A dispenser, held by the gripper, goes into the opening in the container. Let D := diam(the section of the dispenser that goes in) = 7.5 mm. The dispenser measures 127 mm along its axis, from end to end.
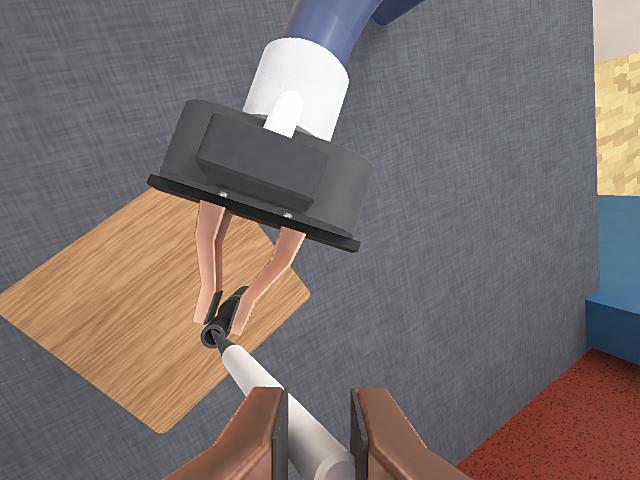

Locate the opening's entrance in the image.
[212, 336]
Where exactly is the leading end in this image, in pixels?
[212, 330]
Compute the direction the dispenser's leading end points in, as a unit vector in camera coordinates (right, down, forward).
[-0.43, 0.06, 0.90]
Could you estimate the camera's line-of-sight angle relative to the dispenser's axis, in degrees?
14°
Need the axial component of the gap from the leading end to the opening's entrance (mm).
3.4 mm
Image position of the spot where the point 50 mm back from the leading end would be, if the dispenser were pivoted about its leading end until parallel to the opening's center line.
[179, 368]
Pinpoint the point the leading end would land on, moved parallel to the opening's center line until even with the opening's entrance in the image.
[213, 329]
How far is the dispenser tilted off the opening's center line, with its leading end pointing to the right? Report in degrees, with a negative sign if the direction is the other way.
-21
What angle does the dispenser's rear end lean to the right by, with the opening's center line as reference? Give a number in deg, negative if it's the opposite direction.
+21
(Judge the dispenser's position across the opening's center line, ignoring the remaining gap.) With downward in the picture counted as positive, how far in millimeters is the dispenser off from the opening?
-3.8 mm
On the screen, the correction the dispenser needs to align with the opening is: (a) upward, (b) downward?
(b) downward
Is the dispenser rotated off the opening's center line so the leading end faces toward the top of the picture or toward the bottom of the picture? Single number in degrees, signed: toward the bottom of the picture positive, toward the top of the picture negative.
+2
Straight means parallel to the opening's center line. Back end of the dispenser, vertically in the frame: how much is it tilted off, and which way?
2°, up
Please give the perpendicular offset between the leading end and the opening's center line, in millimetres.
3.9 mm
